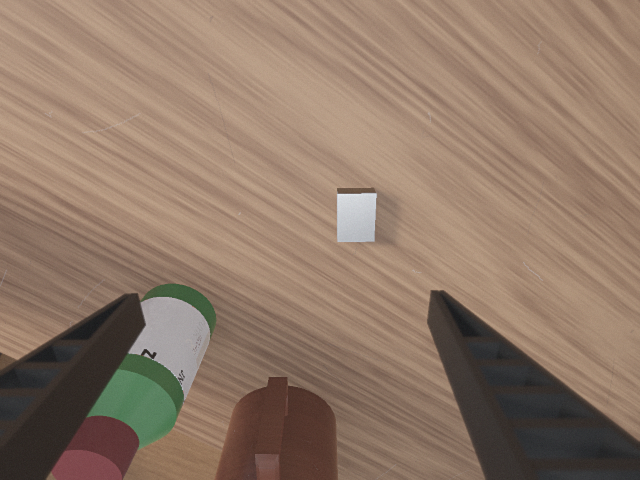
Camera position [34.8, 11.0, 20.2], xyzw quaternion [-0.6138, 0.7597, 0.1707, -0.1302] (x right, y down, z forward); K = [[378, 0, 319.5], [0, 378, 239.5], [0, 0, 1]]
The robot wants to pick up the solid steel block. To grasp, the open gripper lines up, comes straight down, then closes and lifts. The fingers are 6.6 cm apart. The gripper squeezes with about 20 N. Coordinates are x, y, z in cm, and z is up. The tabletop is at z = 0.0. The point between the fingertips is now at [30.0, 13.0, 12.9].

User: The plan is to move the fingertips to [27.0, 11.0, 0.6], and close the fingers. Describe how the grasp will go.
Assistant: It's held firmly, and lifts cleanly.

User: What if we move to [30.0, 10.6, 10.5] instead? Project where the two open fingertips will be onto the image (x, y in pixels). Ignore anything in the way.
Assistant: [257, 245] and [493, 242]

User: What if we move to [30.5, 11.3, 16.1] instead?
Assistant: [144, 392] and [602, 390]
